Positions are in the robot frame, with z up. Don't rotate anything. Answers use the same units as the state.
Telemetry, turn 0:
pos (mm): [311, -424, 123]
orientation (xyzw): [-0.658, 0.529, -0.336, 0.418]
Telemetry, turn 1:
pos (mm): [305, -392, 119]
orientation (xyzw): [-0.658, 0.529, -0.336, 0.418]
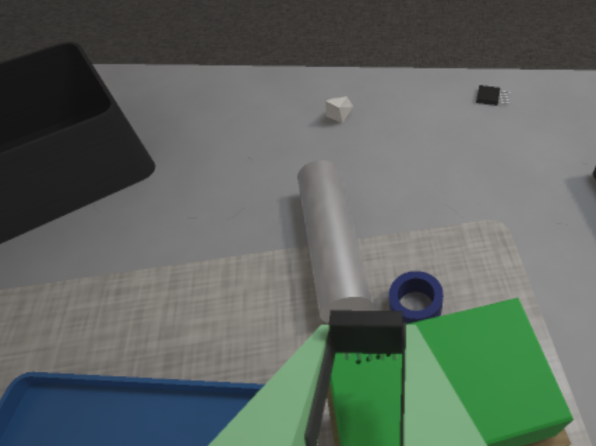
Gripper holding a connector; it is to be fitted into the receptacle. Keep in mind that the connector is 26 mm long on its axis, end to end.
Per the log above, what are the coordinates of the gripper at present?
[305, -392, 119]
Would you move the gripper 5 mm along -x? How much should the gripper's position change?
[-5, 0, 0]
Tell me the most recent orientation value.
[-0.658, 0.529, -0.336, 0.418]
